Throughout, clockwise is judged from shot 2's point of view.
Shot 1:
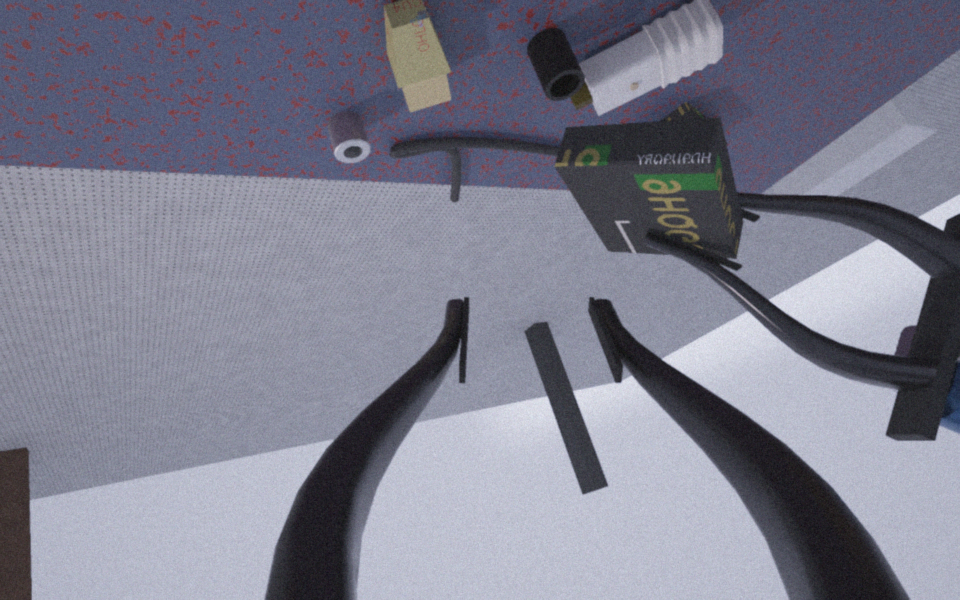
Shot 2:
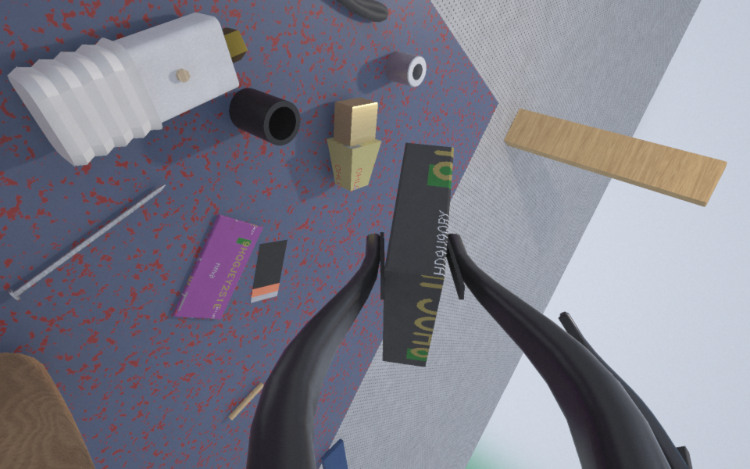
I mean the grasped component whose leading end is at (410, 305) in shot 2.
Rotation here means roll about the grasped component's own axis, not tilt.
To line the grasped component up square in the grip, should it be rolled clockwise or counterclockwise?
counterclockwise
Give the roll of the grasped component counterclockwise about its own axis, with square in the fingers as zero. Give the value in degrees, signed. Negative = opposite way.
-9
